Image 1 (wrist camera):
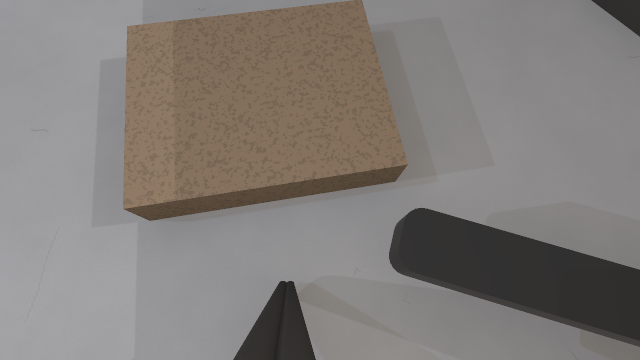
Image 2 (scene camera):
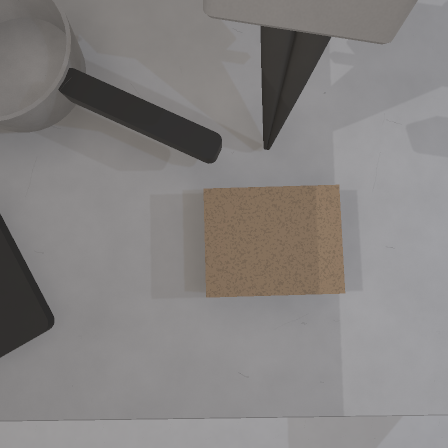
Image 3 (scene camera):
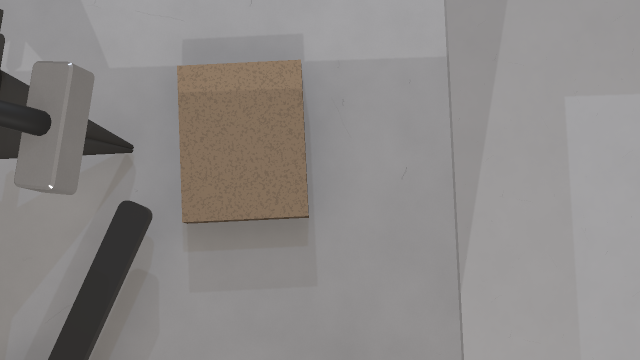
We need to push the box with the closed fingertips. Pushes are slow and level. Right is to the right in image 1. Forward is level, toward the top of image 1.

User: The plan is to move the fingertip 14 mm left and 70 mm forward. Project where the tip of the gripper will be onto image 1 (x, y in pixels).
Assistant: (262, 132)

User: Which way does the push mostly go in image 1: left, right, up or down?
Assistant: up

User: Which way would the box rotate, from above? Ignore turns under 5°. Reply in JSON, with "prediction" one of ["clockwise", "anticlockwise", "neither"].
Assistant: {"prediction": "neither"}
